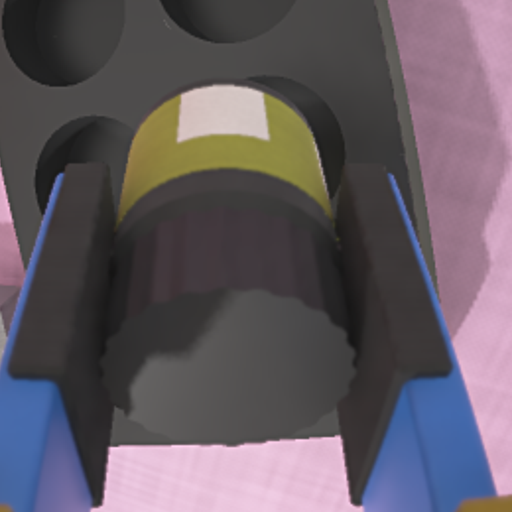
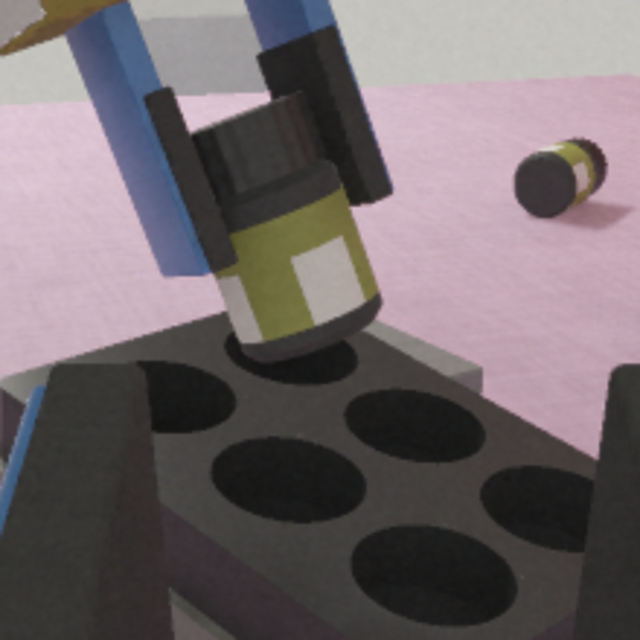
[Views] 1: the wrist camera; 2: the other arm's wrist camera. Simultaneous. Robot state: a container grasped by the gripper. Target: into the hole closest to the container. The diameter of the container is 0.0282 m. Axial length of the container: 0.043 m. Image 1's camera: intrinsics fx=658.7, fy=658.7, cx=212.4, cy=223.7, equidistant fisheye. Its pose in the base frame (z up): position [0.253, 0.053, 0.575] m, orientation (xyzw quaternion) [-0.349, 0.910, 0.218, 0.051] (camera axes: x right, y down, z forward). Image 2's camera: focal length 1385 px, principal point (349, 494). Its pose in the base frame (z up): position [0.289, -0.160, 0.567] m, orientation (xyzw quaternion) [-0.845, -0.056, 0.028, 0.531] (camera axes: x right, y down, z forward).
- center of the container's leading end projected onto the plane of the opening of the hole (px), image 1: (268, 139)
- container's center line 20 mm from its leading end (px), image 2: (280, 237)
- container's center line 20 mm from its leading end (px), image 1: (225, 237)
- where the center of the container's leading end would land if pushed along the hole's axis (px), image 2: (295, 486)
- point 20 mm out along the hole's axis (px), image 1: (242, 164)
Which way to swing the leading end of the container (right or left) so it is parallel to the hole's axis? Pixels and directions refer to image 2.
left
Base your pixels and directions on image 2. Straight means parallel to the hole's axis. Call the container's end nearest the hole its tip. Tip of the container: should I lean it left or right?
Left.
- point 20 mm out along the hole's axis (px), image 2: (301, 393)
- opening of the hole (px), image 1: (266, 154)
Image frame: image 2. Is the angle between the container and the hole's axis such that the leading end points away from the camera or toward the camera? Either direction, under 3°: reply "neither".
toward
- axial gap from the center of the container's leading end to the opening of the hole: 34.1 mm
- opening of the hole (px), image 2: (288, 478)
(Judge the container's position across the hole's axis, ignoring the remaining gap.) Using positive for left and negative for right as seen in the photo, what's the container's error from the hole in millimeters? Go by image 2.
-1.5 mm
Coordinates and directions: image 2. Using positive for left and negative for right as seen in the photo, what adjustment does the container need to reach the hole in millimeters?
+1.5 mm
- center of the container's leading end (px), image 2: (317, 336)
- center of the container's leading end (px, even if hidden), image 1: (223, 154)
